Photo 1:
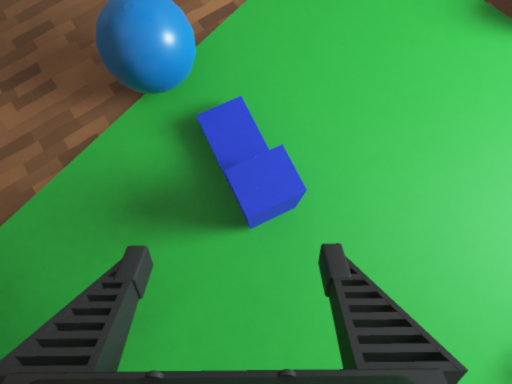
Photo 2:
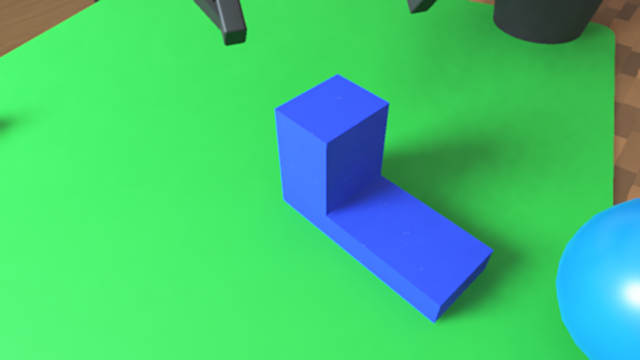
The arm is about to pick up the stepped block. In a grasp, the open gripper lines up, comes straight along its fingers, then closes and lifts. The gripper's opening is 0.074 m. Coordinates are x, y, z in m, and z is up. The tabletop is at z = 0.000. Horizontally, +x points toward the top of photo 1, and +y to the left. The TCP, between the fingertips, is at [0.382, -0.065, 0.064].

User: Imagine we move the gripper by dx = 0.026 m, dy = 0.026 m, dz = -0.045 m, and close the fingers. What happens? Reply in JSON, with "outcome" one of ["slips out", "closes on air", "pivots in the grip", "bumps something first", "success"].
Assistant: {"outcome": "bumps something first"}
